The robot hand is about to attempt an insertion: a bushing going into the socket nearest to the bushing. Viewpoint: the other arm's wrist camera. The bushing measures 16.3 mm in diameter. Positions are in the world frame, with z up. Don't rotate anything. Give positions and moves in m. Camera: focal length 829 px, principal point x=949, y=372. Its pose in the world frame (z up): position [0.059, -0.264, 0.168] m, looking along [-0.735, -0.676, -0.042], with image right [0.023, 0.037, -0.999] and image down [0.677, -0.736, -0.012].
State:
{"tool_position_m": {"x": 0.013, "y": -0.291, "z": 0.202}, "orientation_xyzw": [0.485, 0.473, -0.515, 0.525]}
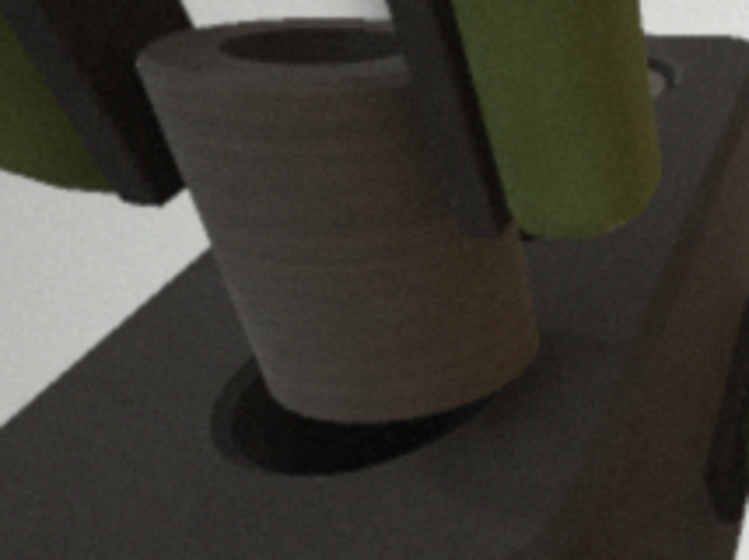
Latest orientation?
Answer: [0.485, 0.473, -0.515, 0.525]

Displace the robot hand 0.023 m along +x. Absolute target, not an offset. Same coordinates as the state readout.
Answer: {"x": 0.036, "y": -0.291, "z": 0.202}
